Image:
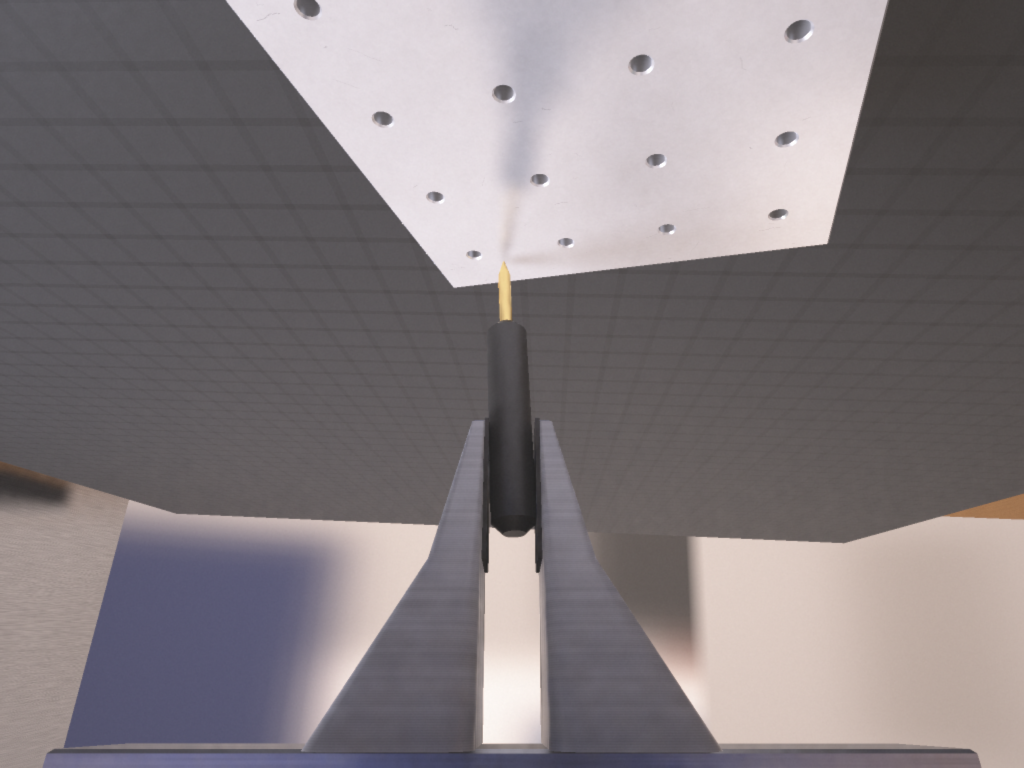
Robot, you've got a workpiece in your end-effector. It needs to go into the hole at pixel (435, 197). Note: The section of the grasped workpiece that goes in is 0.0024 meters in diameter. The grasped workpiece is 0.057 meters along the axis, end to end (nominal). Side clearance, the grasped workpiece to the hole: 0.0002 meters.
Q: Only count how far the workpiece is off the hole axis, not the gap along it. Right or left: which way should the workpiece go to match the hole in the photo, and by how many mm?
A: Left, 14.0 mm
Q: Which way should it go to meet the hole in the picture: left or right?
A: Left
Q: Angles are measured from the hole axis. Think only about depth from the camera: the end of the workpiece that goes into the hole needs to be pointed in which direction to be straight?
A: Toward the camera
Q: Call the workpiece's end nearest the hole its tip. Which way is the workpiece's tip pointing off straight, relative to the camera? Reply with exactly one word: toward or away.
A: away
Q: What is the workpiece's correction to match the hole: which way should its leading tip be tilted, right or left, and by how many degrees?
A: Right, 4 degrees
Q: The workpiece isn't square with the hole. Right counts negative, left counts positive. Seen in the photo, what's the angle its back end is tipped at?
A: -4°
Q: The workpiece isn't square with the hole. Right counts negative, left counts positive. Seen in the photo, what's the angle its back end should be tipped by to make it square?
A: 4°
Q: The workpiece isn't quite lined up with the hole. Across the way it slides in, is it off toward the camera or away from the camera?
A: away
